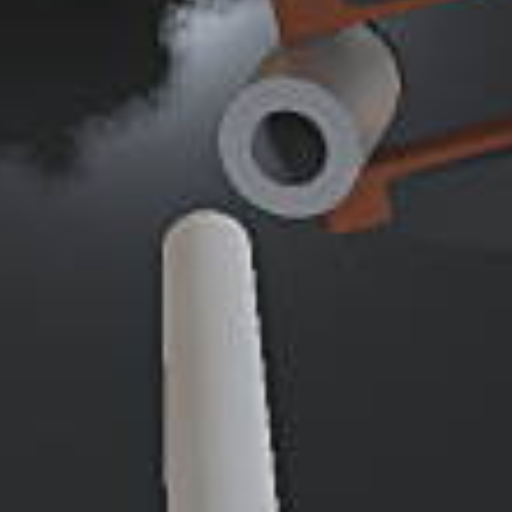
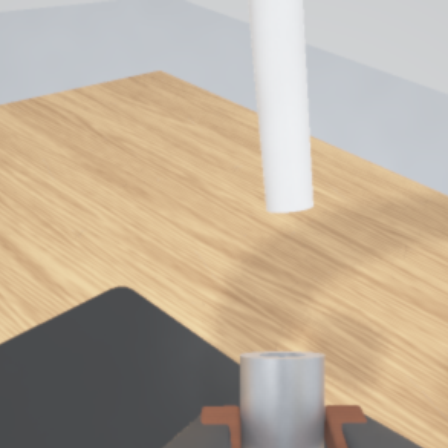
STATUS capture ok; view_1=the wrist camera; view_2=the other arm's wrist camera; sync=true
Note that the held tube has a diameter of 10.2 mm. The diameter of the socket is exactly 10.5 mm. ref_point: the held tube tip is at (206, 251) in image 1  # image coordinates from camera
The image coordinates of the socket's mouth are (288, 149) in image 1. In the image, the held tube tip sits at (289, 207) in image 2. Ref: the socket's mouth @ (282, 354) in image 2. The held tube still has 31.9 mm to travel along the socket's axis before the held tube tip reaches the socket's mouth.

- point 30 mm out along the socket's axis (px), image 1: (217, 256)
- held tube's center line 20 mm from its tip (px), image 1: (211, 344)
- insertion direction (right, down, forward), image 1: [0.32, -0.62, 0.72]
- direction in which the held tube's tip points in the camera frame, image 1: [-0.02, -0.66, 0.75]
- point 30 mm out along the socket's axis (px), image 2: (282, 216)
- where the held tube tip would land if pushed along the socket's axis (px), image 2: (289, 354)
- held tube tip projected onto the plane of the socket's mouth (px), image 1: (283, 137)

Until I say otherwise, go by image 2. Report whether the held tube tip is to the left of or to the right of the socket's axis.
right

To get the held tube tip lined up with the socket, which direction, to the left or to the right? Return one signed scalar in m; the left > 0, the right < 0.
0.0016

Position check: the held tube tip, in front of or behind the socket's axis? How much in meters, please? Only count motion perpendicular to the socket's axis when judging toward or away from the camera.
behind, 0.0005 m

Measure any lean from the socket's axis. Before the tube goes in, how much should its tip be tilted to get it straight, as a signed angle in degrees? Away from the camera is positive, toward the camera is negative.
-19.5°

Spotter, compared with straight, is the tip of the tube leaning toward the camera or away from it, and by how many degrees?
Away from the camera, 19.5°

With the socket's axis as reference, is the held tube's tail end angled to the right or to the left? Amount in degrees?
left, 4.4°

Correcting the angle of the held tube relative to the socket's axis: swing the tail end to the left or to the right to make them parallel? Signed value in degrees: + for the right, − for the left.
4.4

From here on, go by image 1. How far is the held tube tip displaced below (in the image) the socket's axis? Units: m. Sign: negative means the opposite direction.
-0.0015

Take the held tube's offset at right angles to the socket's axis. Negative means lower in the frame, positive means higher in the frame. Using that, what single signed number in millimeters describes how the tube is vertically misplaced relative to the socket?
+1.5 mm
